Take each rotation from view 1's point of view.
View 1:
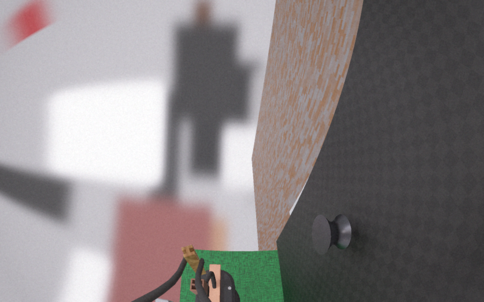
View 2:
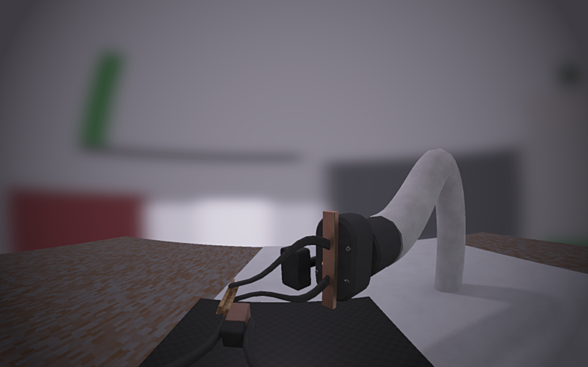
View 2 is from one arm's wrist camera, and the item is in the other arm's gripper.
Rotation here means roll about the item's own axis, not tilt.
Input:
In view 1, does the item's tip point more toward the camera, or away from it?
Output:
Away
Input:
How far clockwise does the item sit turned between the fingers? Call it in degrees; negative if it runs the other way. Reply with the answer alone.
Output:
-23
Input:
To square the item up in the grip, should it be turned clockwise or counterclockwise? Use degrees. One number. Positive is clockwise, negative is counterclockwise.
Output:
23
